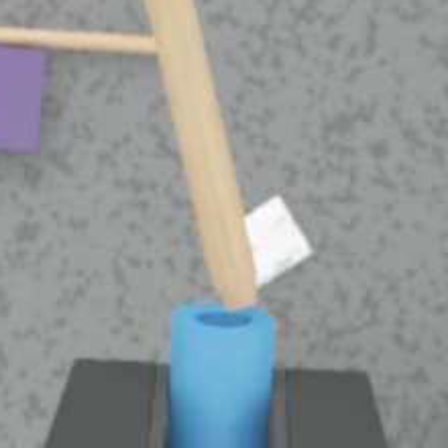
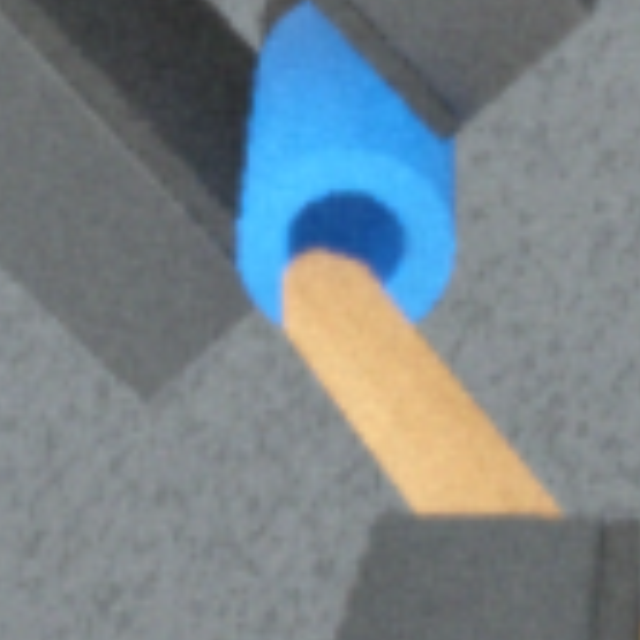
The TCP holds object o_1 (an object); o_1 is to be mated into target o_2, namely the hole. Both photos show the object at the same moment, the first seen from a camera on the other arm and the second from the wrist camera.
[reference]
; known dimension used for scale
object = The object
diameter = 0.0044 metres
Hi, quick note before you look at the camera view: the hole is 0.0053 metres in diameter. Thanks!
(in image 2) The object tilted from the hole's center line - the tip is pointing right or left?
Left
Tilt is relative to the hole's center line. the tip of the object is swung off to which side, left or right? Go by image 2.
left
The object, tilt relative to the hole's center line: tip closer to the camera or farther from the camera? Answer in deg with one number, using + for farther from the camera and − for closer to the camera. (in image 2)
4.7
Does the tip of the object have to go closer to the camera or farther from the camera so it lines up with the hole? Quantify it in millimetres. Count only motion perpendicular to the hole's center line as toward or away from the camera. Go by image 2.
Closer, 1.0 mm
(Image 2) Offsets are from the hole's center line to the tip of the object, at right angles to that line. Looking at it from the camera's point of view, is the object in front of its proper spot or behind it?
behind
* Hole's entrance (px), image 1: (223, 317)
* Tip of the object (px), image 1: (241, 305)
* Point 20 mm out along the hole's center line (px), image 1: (232, 106)
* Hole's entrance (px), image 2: (346, 248)
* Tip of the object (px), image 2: (312, 281)
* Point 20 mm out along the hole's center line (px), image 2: (333, 484)
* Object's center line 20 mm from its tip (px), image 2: (462, 478)
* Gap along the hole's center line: 1.3 mm
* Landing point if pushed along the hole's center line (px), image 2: (313, 267)
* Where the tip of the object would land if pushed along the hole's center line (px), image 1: (241, 319)
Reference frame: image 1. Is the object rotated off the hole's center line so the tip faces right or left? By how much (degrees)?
Right, 16.3°
